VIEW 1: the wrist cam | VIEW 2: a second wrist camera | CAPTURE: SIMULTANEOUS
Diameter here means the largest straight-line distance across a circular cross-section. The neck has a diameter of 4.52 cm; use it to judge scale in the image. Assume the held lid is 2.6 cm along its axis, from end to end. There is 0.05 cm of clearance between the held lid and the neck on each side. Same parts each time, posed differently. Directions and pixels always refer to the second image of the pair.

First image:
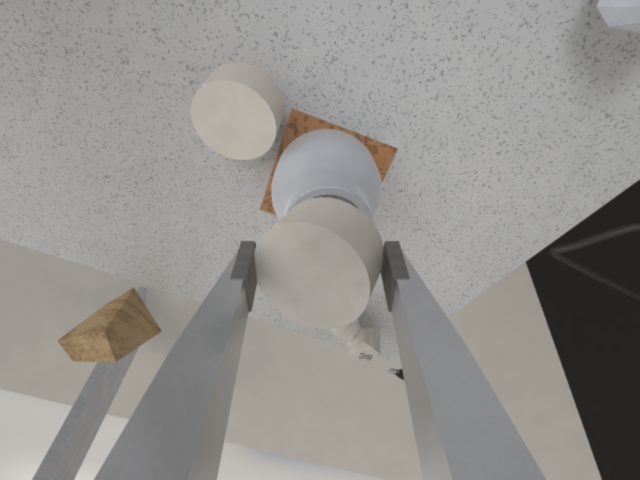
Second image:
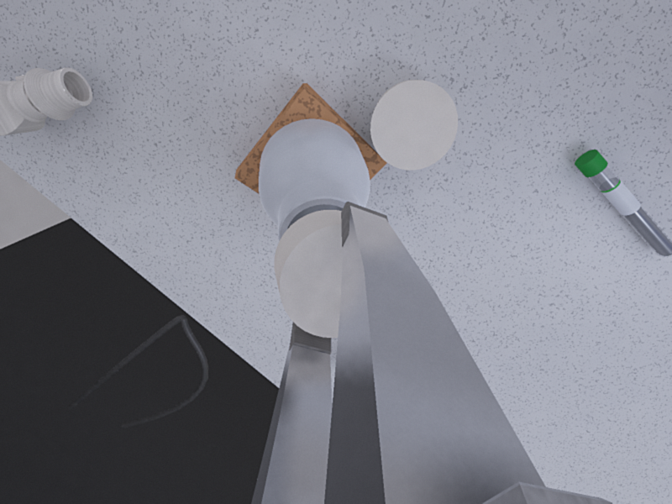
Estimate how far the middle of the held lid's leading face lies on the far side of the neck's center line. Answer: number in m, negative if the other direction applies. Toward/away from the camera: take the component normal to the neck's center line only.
0.0004
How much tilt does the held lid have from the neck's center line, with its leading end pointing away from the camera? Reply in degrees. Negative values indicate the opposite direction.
19
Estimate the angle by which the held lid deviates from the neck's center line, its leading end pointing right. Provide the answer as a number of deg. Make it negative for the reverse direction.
-9
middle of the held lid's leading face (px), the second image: [327, 261]
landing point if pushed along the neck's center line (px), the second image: [323, 236]
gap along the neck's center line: 0.0202 m

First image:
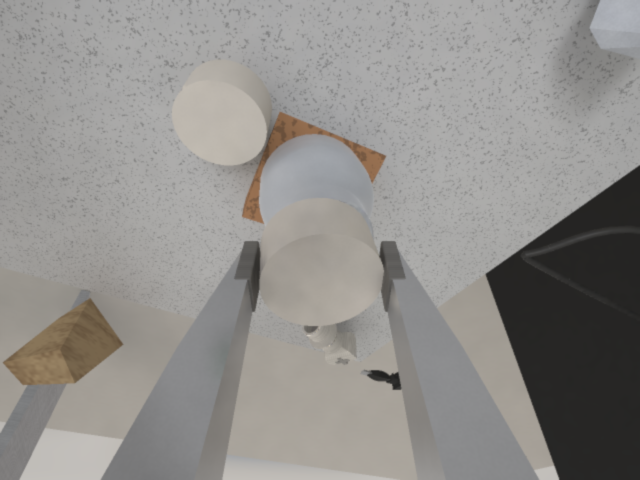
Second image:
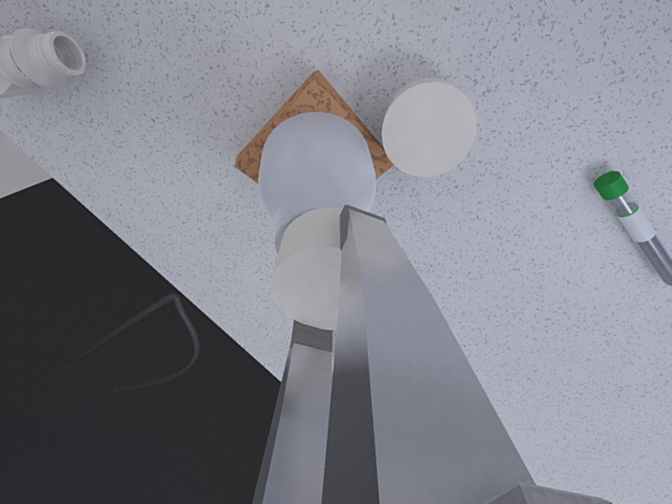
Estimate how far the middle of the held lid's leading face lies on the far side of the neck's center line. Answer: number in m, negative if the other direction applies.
-0.0045
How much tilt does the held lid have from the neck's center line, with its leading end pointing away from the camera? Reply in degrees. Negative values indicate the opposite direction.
4
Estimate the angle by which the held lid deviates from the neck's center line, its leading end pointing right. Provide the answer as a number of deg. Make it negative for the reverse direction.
7
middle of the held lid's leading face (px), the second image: [335, 251]
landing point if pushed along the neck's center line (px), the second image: [333, 238]
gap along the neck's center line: 0.0093 m

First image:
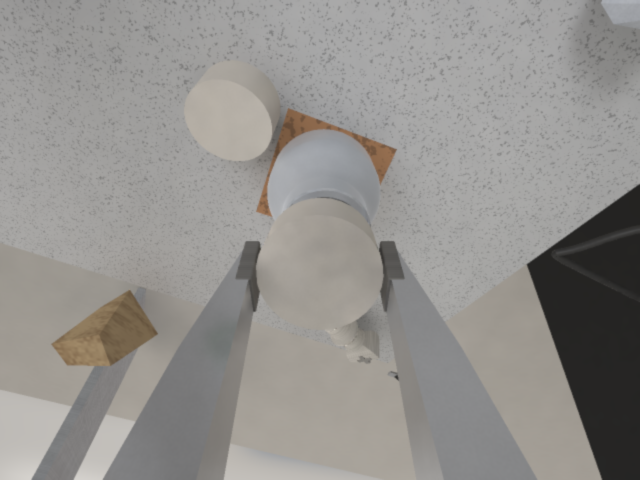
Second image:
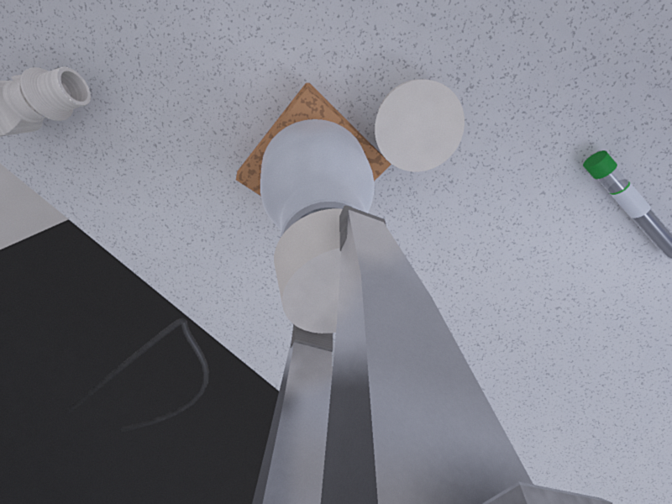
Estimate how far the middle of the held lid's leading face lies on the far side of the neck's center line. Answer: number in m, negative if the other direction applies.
-0.0026
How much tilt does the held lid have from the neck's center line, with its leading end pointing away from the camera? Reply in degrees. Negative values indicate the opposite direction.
-2
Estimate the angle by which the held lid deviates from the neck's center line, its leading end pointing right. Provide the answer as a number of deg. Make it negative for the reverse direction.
-7
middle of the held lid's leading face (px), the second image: [327, 254]
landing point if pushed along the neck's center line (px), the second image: [324, 235]
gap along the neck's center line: 0.0147 m

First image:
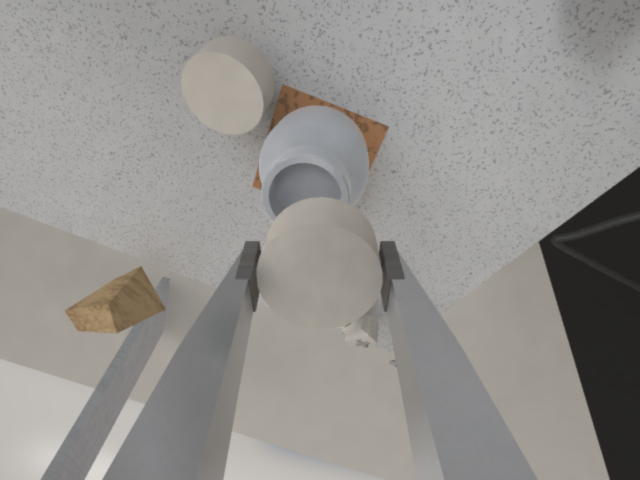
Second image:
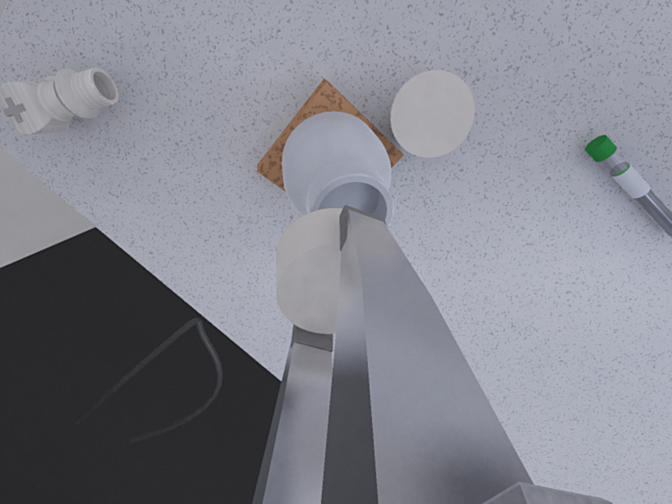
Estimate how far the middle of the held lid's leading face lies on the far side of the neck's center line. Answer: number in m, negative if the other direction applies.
0.0005
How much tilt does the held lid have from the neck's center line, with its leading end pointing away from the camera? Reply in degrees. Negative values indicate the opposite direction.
-1
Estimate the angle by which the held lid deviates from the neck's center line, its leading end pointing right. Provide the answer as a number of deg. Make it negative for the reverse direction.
1
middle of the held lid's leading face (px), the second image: [330, 254]
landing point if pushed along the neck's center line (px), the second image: [323, 225]
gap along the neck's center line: 0.0269 m

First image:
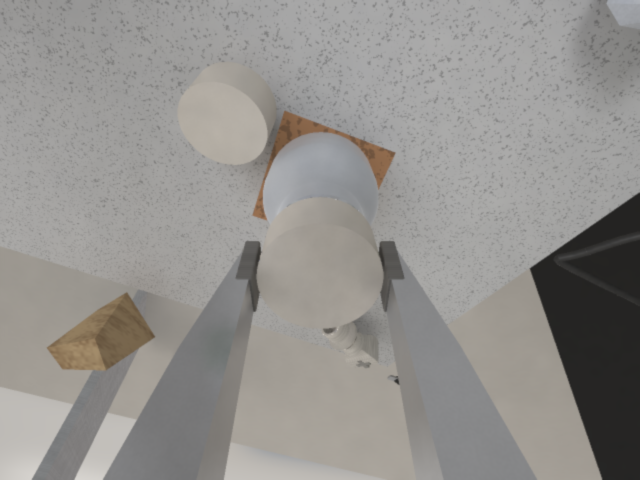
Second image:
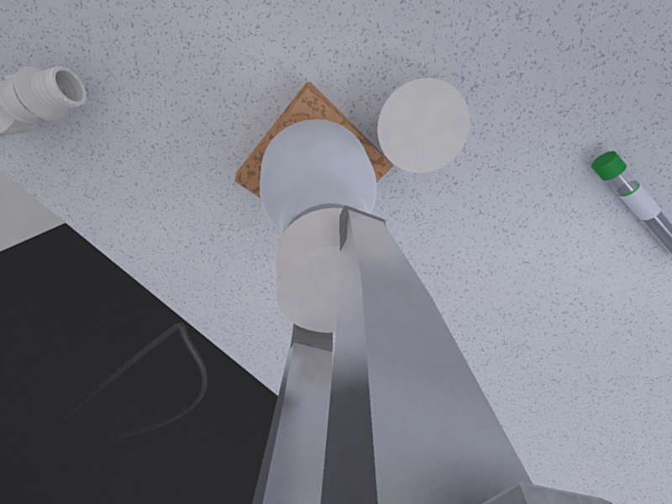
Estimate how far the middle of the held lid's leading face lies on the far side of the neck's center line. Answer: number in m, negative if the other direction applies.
0.0000
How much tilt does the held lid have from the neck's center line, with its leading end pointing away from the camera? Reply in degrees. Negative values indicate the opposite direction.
0
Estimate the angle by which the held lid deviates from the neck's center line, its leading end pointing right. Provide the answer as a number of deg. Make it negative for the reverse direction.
0
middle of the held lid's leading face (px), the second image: [330, 253]
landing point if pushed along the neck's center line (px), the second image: [328, 242]
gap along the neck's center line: 0.0087 m
